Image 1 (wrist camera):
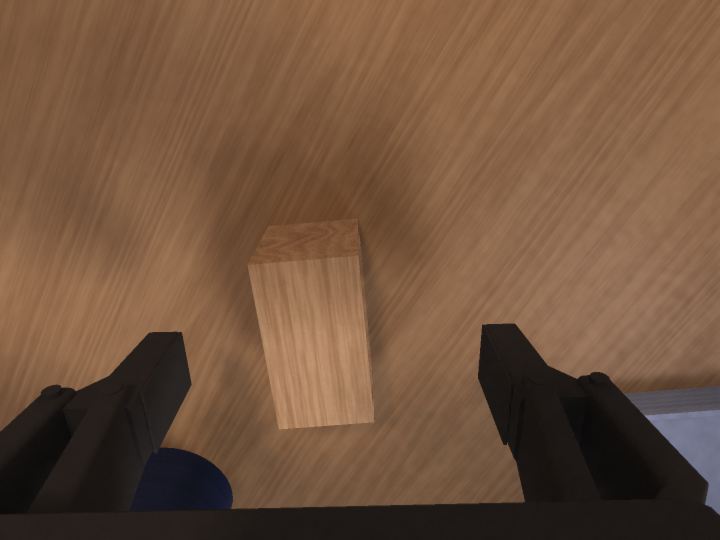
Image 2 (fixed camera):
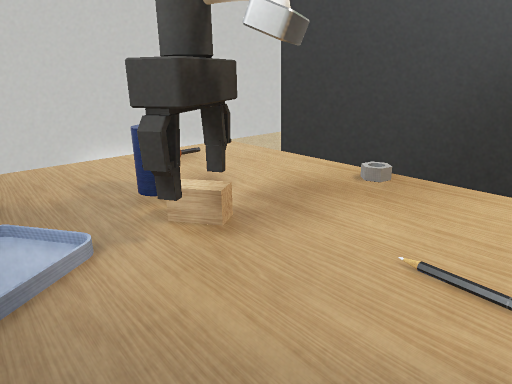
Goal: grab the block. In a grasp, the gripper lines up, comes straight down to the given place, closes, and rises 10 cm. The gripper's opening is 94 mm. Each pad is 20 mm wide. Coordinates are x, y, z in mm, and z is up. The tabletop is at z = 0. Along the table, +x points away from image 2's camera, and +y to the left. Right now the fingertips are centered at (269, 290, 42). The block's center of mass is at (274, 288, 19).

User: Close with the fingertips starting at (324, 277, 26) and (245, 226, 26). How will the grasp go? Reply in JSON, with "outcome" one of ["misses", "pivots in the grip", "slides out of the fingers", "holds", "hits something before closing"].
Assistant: {"outcome": "slides out of the fingers"}
